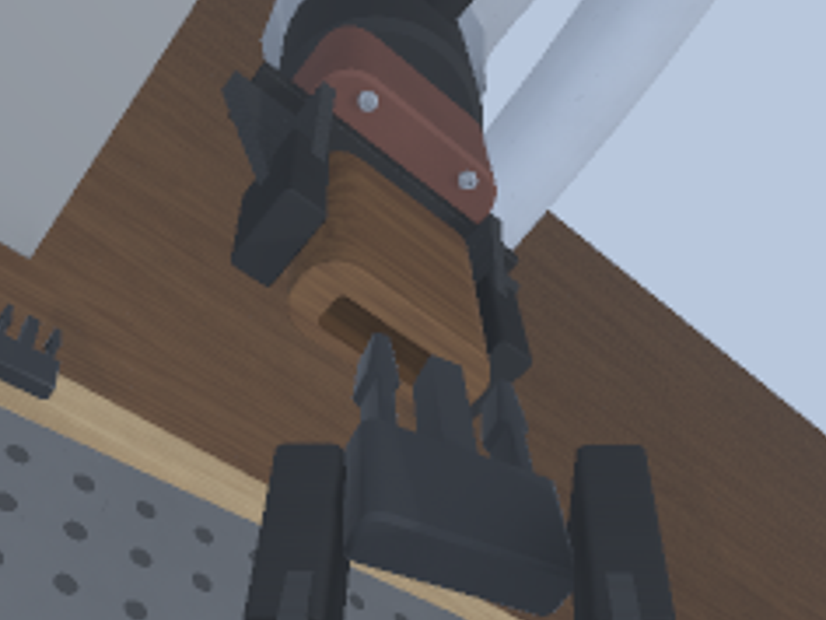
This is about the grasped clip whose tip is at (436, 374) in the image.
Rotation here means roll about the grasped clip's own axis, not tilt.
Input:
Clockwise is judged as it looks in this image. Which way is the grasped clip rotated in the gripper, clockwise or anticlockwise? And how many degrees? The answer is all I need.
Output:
Clockwise, 27.7°
